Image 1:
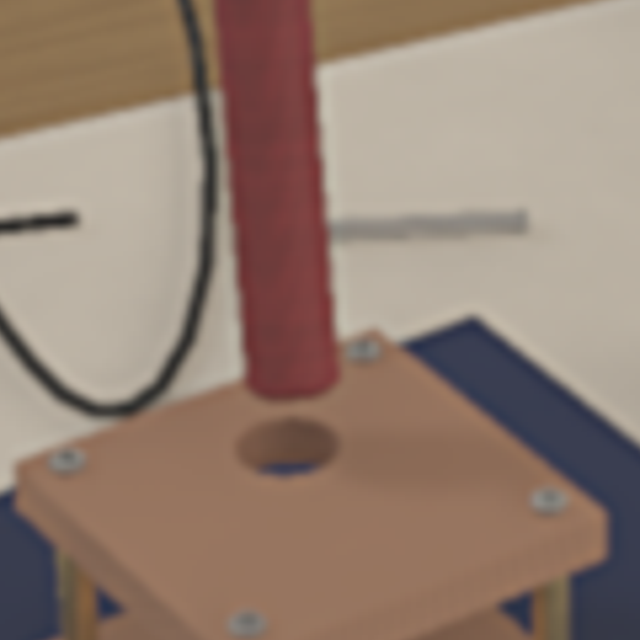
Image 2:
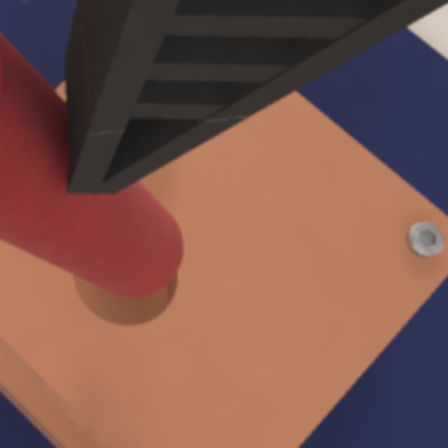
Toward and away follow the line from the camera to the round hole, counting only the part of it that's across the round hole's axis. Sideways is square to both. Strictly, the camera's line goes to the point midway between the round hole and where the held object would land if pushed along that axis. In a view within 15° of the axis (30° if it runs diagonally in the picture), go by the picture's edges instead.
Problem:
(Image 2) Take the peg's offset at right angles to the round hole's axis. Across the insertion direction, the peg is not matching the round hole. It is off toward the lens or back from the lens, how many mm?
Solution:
Back from the lens, 1 mm.
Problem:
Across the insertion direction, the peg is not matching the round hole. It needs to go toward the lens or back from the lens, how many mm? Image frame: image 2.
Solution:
Toward the lens, 1 mm.
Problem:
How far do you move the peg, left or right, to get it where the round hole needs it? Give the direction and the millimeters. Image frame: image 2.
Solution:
1 mm right
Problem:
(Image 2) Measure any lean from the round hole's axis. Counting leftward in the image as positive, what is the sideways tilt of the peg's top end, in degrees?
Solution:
12°
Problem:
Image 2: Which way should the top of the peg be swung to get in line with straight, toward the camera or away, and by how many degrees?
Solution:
Away from the camera, 17°
